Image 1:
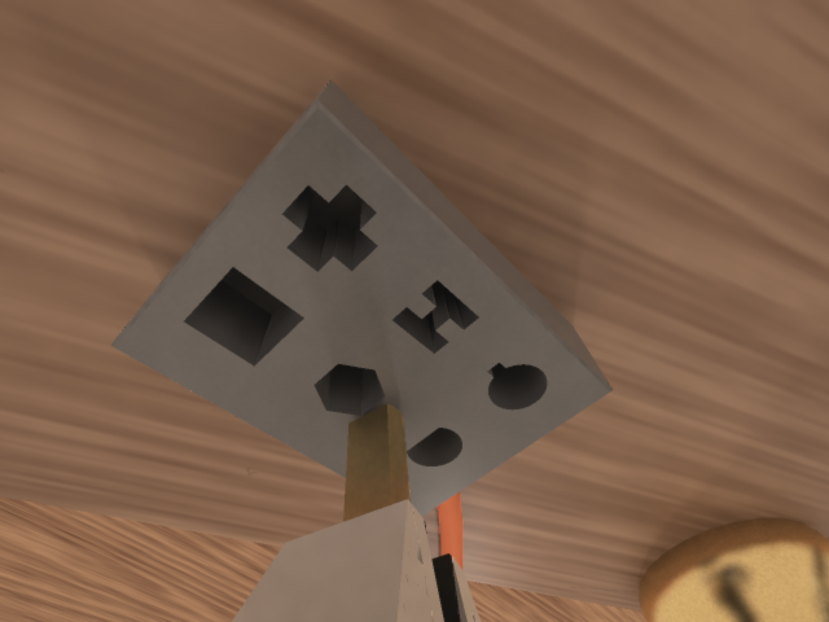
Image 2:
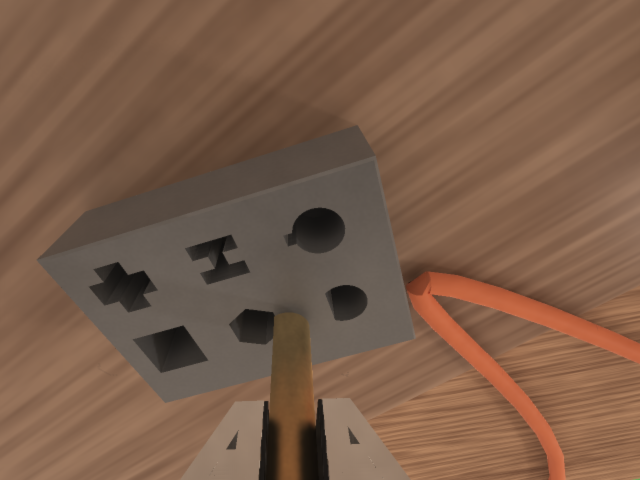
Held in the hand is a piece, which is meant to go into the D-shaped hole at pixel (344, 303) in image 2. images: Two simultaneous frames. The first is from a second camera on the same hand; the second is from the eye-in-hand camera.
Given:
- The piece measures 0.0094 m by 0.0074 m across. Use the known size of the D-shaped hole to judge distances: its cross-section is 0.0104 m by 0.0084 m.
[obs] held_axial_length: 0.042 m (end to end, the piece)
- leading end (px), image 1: x=376, y=420
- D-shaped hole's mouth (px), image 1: x=434, y=447
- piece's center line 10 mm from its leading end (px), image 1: x=377, y=467
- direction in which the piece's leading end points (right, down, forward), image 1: [-0.08, -0.53, 0.85]
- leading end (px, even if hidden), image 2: x=288, y=326
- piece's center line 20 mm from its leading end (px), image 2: x=287, y=408
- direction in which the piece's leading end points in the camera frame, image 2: [-0.07, -0.53, 0.85]
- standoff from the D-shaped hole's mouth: 0.9 mm
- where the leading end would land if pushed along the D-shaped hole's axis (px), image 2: x=288, y=323
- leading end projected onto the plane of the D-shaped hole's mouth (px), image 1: x=376, y=416
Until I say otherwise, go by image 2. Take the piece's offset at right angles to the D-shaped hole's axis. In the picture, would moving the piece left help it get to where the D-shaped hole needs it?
No
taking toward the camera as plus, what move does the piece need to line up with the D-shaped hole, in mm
+4.3 mm
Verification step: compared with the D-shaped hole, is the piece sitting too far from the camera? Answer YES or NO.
YES
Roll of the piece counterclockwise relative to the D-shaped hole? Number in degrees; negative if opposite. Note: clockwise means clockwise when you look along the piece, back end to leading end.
-14
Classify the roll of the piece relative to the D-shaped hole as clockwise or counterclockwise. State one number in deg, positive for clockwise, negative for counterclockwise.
+14
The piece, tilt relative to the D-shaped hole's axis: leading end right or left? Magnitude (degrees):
0°
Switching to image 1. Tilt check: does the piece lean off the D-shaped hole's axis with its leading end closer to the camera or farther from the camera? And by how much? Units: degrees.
0°
